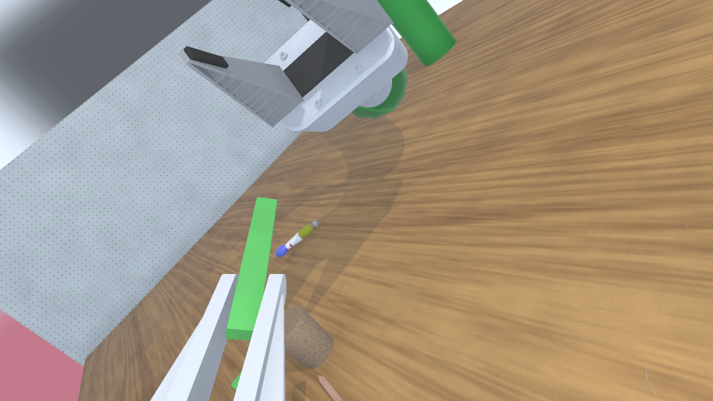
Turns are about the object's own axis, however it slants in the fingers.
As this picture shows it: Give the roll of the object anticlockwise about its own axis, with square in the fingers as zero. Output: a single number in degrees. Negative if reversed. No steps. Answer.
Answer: -12

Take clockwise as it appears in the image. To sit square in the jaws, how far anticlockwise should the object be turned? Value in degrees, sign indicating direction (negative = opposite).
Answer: 12

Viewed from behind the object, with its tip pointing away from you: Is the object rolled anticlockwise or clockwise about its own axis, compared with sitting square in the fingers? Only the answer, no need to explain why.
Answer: Clockwise

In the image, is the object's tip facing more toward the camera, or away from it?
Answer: Away

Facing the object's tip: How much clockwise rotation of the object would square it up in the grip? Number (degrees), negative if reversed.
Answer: 12
